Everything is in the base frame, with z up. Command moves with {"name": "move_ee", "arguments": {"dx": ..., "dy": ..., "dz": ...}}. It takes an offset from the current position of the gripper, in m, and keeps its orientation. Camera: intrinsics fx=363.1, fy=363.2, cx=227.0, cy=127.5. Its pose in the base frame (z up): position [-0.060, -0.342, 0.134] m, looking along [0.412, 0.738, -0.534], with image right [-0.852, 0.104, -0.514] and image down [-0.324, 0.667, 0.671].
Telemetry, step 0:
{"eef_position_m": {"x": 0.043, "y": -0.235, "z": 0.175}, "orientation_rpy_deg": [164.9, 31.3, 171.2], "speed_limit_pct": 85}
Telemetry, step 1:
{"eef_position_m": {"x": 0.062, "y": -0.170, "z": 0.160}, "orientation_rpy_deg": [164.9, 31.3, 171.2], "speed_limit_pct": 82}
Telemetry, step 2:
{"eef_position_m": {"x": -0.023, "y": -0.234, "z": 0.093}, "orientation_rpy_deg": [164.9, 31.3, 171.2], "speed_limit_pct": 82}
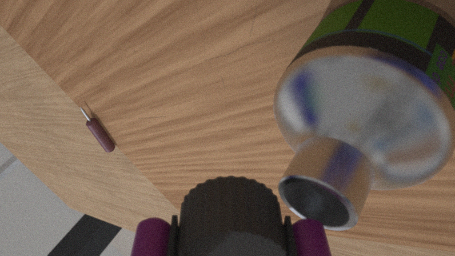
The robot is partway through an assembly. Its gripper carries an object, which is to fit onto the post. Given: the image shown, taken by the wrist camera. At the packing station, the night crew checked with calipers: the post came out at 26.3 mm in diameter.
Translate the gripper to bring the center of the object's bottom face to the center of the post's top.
{"name": "move_ee", "arguments": {"dx": -0.025, "dy": -0.006, "dz": -0.011}}

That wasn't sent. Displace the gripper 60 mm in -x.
{"name": "move_ee", "arguments": {"dx": -0.060, "dy": 0.000, "dz": 0.000}}
